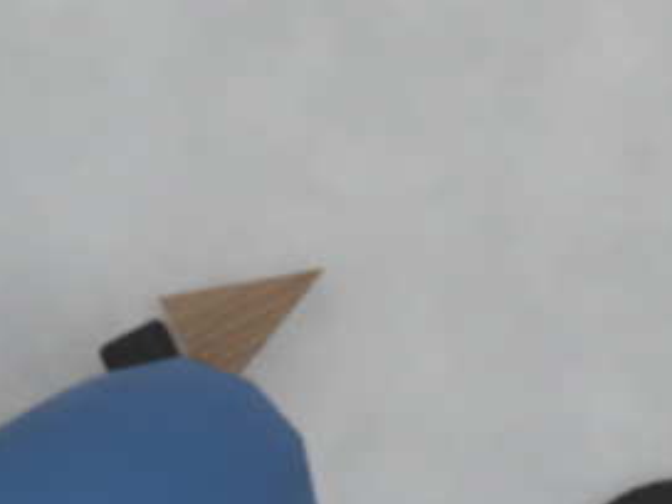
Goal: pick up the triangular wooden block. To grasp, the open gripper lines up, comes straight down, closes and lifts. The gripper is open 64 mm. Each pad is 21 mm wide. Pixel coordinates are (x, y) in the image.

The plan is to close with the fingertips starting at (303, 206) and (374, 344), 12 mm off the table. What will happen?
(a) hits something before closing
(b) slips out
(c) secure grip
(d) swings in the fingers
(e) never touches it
c
